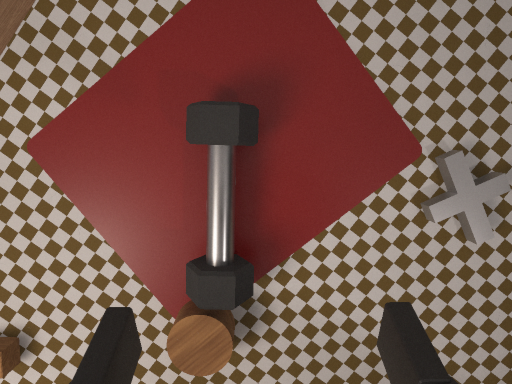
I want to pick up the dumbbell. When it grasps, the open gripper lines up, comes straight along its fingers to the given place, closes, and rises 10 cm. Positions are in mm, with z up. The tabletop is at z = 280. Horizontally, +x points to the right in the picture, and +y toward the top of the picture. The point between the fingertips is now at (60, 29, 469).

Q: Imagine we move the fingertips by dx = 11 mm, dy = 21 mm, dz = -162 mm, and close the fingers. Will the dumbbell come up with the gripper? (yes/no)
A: no

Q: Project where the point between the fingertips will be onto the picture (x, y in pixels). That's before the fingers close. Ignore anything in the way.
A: (269, 203)

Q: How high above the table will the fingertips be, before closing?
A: 26 mm

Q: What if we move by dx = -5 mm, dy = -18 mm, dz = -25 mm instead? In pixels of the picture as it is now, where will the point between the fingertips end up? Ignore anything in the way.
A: (247, 335)

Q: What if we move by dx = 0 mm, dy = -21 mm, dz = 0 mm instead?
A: (258, 376)

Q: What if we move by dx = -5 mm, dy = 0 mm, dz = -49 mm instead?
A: (249, 279)

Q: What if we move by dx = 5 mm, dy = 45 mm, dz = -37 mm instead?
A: (267, 199)
